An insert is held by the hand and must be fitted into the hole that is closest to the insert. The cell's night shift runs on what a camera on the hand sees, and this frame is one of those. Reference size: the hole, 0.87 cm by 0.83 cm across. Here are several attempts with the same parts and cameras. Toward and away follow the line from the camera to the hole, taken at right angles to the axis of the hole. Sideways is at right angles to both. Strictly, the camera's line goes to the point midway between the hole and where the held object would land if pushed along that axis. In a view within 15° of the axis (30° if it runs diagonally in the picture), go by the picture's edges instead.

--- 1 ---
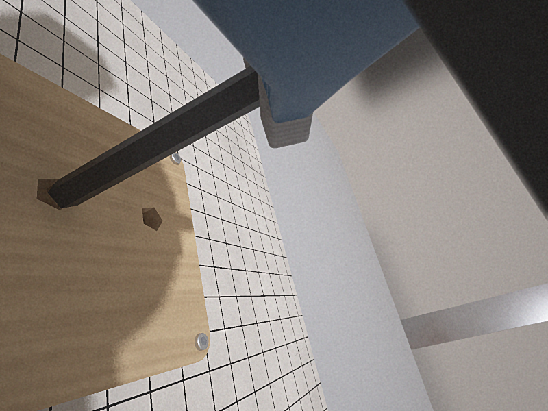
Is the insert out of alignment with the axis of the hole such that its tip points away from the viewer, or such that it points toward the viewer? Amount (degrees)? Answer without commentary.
Toward, 3°

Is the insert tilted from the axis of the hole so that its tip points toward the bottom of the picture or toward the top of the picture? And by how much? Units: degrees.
Up, 2°

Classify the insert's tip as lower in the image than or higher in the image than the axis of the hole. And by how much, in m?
Lower, 0.0016 m

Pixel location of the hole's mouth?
[54, 192]

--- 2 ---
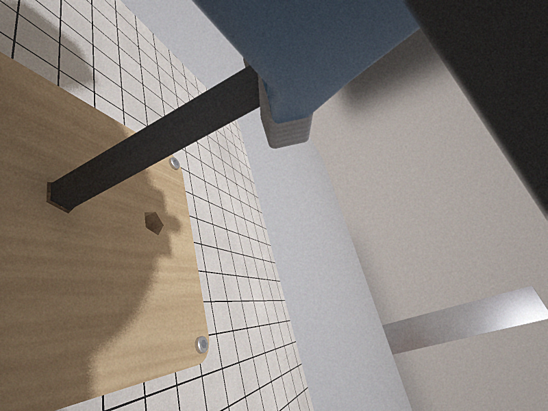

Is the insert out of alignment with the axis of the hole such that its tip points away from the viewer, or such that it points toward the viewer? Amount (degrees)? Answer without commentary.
0°

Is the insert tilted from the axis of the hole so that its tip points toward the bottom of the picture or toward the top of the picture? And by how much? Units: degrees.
0°

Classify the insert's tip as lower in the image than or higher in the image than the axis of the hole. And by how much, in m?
0.0000 m

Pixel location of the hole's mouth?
[62, 196]

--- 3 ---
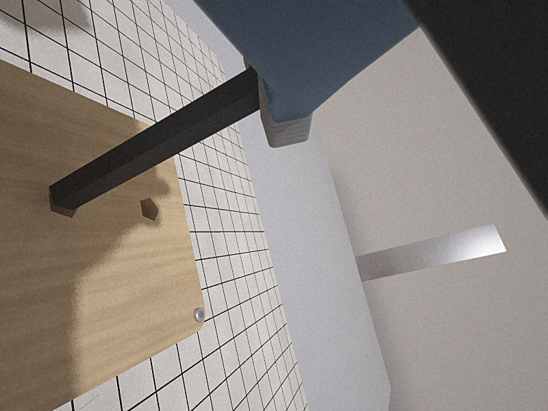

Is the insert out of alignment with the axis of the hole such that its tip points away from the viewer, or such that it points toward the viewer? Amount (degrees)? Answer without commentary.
Toward, 3°

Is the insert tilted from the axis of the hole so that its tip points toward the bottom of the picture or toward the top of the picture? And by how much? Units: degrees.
Down, 4°

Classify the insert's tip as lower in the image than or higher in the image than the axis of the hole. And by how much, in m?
Higher, 0.0012 m

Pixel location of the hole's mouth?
[64, 201]
